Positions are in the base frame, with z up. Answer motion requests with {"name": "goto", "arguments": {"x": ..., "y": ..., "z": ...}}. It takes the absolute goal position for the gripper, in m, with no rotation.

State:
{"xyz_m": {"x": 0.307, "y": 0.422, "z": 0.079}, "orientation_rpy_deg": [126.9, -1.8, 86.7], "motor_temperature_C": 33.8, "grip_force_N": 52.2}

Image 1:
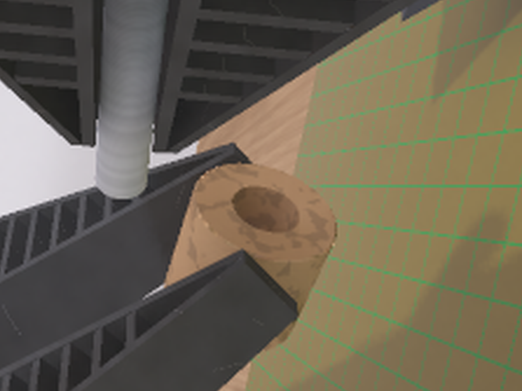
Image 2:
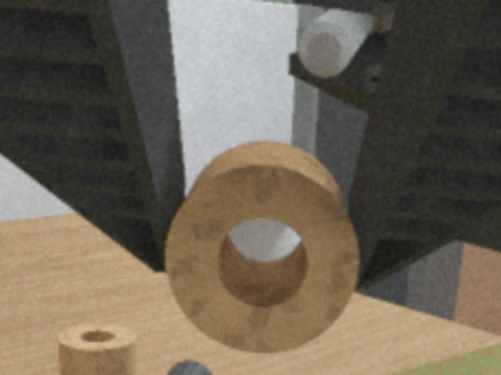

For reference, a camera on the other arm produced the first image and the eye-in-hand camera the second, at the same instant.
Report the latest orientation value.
[126.9, -1.8, 86.7]
